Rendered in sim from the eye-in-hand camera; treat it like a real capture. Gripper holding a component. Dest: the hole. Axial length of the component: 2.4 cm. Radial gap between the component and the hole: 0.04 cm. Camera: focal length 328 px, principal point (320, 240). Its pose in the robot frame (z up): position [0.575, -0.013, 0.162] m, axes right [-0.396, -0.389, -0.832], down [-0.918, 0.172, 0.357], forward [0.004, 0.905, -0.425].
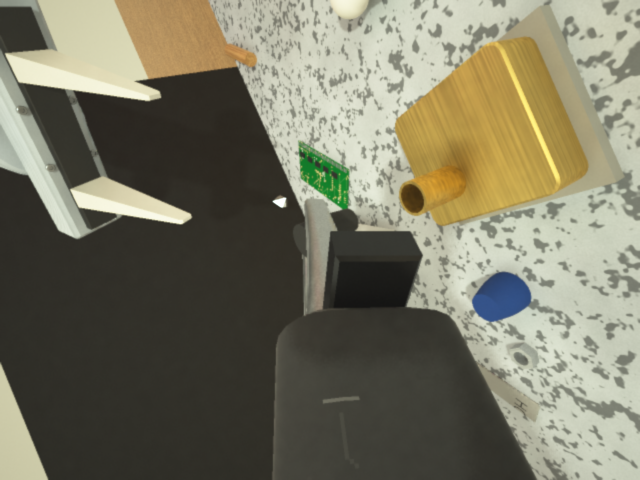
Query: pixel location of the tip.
(350, 219)
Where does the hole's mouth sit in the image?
(412, 198)
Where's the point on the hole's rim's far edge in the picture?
(402, 202)
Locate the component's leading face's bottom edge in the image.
(355, 230)
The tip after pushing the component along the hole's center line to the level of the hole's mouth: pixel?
(409, 194)
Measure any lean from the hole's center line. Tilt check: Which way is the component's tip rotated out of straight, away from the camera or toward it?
The tip is rotated 5° away from the camera.
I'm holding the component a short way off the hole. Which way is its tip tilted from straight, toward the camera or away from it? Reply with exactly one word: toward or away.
away
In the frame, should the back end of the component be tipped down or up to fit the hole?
up
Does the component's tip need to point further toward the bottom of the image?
Yes
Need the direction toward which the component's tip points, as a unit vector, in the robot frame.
[0.04, 0.08, -1.00]
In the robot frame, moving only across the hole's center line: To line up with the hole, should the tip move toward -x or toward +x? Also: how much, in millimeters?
2.1 mm -x
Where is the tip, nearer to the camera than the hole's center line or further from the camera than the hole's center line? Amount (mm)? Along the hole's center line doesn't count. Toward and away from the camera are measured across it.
0.5 mm further
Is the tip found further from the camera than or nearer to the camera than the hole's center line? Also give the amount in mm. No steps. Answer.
0.5 mm further
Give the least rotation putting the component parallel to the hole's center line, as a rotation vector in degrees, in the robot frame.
[-5, 2, 0]
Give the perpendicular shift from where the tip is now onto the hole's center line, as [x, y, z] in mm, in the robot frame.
[-2.1, -0.4, 0.0]
